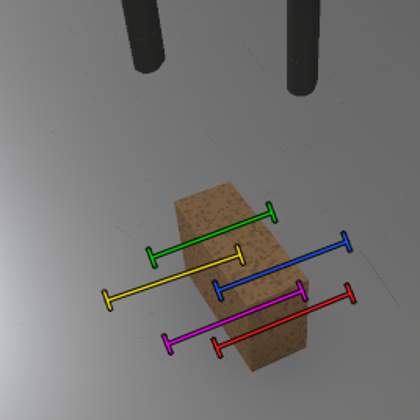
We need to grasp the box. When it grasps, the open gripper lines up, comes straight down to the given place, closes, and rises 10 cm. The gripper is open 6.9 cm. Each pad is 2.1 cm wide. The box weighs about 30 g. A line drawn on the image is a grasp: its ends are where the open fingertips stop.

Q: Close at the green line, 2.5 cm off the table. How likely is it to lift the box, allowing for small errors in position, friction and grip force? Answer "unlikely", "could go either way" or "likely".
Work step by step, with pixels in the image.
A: Open fingertips: [151, 257] and [271, 212]
Way in: clear.
The fingers overlap it by 2.4 cm from their tips.
Width at the pads: 3.0 cm
Once gripped, the pads press on it head-on.
Weight: about 30 g
Center of mass: [240, 275], 3.3 cm horizontally from the middle of where it's gripped
The pads can hold that.
Answer: likely
